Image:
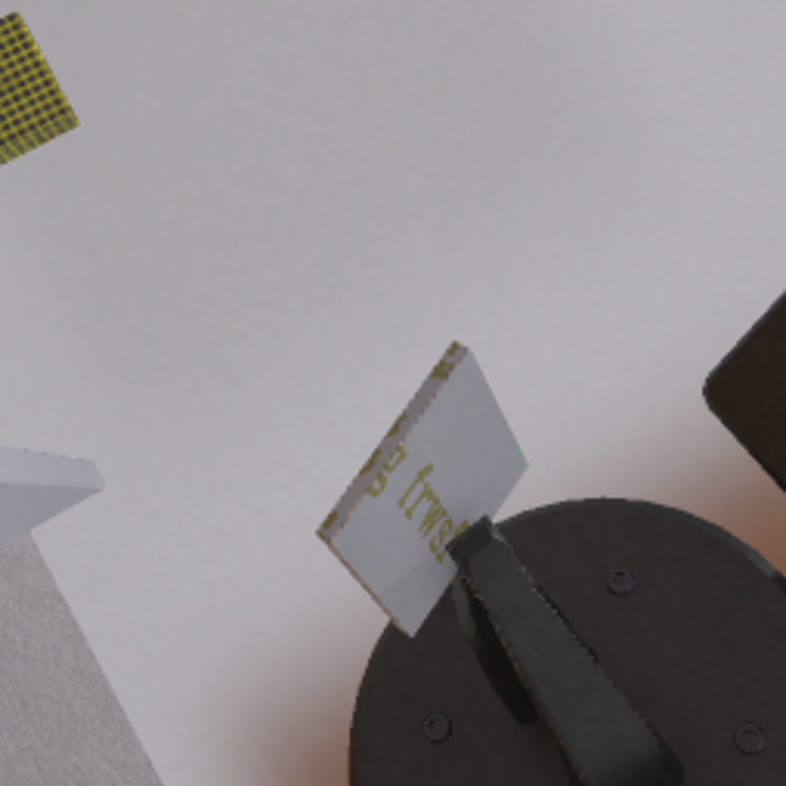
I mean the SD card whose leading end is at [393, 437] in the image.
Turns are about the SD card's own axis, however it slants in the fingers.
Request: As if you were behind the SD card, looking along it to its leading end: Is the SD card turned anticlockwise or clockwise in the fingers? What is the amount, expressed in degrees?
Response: clockwise, 19°

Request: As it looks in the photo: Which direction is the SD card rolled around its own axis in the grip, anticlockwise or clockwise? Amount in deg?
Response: anticlockwise, 19°

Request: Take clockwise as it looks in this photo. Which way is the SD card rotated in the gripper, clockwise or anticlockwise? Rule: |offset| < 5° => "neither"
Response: anticlockwise
